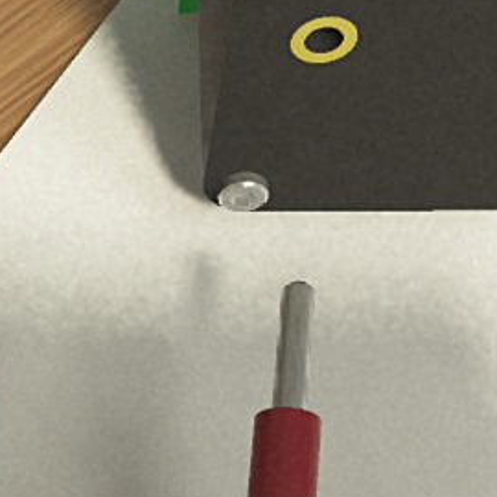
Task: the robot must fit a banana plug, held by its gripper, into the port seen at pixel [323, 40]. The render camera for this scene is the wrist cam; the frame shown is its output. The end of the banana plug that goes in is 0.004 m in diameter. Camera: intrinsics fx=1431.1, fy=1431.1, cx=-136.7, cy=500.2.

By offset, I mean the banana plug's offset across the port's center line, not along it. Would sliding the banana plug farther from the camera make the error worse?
Yes

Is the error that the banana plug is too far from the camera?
Yes

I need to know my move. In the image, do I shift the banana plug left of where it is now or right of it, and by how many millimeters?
Right of it, 4.9 mm

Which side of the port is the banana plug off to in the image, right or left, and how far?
Left, 4.9 mm

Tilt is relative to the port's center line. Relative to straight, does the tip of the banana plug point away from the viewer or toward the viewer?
toward

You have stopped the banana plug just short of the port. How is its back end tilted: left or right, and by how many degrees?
Left, 7°

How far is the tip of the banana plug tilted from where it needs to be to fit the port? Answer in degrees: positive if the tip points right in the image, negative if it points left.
+7°
